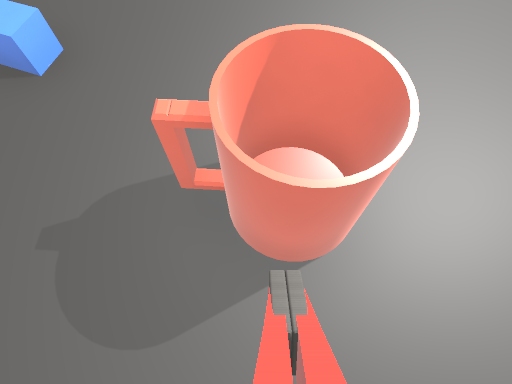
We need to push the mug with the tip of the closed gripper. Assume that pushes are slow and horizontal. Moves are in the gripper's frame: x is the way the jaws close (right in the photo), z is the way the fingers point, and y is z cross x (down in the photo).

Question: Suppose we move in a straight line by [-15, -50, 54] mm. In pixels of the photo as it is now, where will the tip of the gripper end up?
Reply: [246, 132]

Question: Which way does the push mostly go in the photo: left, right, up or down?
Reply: up

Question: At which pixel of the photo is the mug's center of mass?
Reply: [287, 166]

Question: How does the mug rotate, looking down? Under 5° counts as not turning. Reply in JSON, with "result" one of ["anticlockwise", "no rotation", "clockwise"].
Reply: {"result": "clockwise"}

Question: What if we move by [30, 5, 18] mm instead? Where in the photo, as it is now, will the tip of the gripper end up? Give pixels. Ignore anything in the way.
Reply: [348, 273]

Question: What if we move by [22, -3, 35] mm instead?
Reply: [324, 238]

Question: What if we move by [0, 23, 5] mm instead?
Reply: [282, 326]
